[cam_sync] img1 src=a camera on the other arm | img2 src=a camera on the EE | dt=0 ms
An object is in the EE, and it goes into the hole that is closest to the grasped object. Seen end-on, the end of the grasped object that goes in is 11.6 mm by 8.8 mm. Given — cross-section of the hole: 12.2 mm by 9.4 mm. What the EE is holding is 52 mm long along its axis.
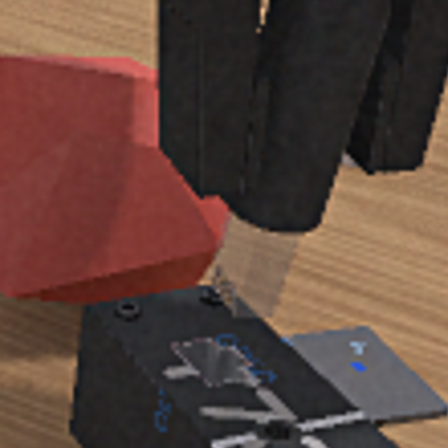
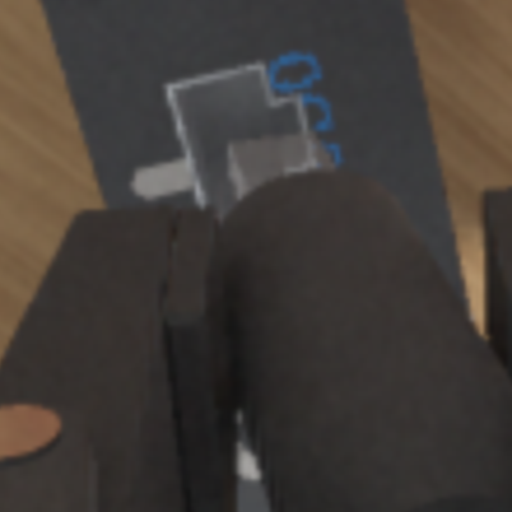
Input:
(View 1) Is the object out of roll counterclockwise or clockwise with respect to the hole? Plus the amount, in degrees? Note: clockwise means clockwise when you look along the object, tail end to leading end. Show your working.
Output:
Across its leading end, its midline runs from (214, 298) to (264, 300)
Matched to the hole, that would run from (215, 301) to (262, 298)
So it's rolled about 9° clockwise
=> 9° clockwise
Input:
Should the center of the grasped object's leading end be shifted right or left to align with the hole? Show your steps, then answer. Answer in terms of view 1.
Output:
Leading end at (239, 299), hole at (209, 362)
Gap along the axis ≈ 11.4 mm
Pushed straight in, it lands at (226, 363)
Its miss has a component of 16.7 px right
Scale that way ≈ 6.16 px/mm
Offset = 16.7 / 6.16 = 2.7 mm
=> left
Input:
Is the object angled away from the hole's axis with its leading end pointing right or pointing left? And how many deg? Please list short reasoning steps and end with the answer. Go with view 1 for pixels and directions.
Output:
Leading end at (239, 299)
30 mm back along its center line: (297, 108)
If it were straight, that would be at (278, 107)
The difference has a component of 18.8 px right
At about 7.07 px/mm, that's 18.8 / 7.07 = 2.7 mm
Its tail end leans asin(2.7 / 30) = 5° that way, so its leading end points left
=> 5° left
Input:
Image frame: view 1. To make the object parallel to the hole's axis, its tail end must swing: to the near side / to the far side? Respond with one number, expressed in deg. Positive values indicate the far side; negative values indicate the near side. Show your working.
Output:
Leading end at (239, 299)
30 mm back along its center line: (297, 108)
If it were straight, that would be at (278, 107)
The difference has a component of 3.6 px to the far side
At about 2.65 px/mm, that's 3.6 / 2.65 = 1.4 mm
Its tail end leans asin(1.4 / 30) = 3° that way, so its leading end points to the near side
=> -3
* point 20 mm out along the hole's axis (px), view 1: (231, 247)
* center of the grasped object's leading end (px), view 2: (277, 207)
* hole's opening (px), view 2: (234, 148)
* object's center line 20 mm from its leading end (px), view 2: (328, 319)
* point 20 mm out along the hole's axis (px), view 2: (248, 246)
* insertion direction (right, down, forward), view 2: [-0.15, -0.44, 0.88]
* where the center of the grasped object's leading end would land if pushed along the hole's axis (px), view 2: (267, 154)
